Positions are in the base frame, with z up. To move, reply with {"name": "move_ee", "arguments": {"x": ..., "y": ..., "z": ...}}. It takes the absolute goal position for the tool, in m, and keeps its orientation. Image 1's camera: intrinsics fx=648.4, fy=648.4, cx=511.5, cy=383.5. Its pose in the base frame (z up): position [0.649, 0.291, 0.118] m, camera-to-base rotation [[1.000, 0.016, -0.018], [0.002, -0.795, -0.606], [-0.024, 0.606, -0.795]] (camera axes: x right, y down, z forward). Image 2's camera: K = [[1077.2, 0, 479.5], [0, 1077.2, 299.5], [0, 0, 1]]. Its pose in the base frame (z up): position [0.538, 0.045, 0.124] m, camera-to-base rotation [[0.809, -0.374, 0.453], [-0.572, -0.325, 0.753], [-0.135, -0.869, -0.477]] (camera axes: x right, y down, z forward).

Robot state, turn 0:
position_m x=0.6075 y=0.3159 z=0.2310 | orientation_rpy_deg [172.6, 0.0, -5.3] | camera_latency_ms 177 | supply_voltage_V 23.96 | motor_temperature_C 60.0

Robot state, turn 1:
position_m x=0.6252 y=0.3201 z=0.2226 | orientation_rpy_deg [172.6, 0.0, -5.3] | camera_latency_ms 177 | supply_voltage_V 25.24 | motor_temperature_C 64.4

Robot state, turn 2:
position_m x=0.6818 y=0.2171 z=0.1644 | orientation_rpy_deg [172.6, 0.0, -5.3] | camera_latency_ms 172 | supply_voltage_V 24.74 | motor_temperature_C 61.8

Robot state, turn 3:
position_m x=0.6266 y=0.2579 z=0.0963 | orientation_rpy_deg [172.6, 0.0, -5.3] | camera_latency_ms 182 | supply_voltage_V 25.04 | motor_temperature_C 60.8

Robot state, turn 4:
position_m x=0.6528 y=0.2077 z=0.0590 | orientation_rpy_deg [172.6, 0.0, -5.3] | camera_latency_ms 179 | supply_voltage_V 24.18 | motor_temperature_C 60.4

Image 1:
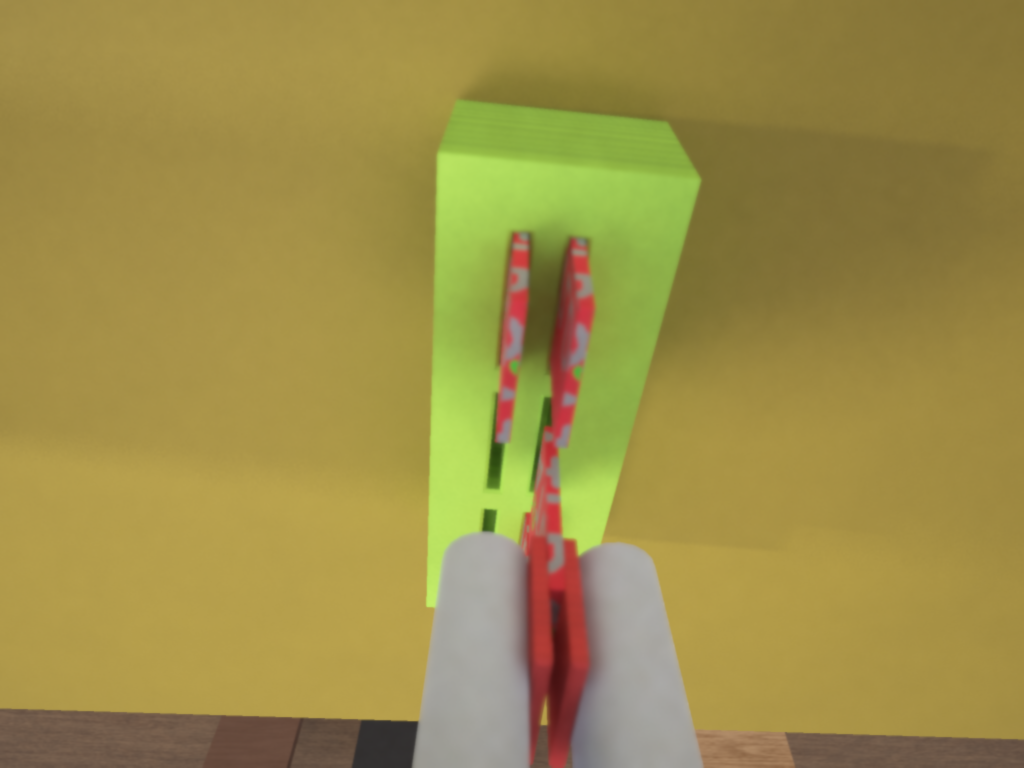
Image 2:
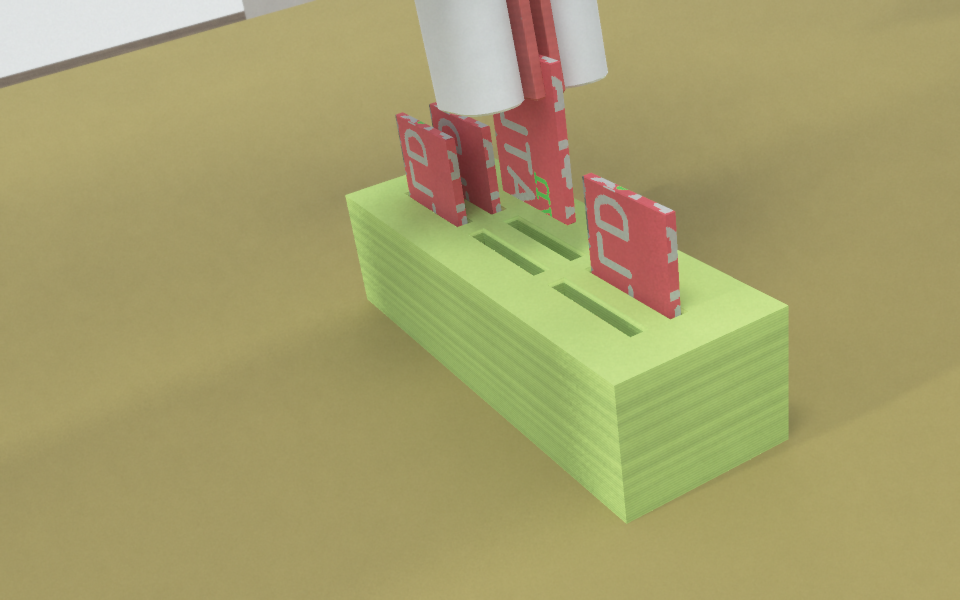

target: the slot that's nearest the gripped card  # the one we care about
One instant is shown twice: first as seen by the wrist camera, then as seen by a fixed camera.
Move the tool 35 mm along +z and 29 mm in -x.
{"name": "move_ee", "arguments": {"x": 0.6238, "y": 0.2077, "z": 0.0940}}
